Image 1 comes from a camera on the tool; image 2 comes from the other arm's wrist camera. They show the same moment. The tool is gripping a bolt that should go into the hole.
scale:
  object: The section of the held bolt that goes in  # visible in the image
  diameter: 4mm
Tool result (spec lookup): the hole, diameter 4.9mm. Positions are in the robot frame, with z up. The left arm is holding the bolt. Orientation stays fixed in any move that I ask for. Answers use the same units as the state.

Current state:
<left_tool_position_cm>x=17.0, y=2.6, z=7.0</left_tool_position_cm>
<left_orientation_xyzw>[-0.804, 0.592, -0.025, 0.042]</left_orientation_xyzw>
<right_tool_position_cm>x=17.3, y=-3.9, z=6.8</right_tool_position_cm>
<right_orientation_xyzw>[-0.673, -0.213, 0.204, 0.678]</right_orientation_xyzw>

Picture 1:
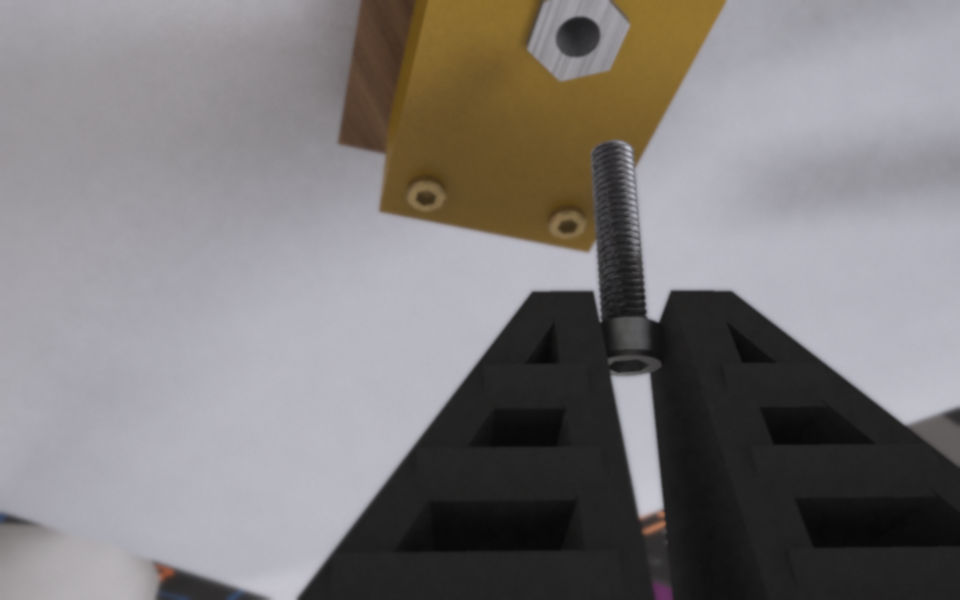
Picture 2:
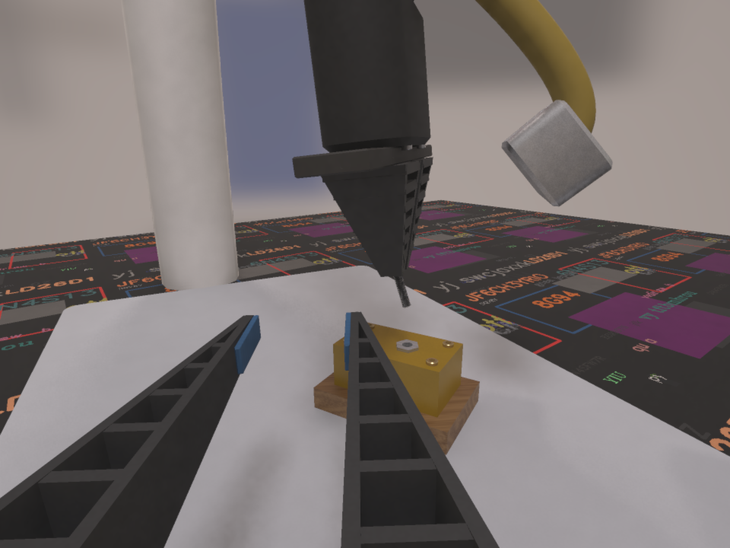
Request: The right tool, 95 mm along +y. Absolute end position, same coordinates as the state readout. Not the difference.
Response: x=17.3, y=5.6, z=6.8

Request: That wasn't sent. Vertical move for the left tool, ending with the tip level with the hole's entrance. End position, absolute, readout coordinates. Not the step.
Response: x=17.0, y=2.6, z=5.0
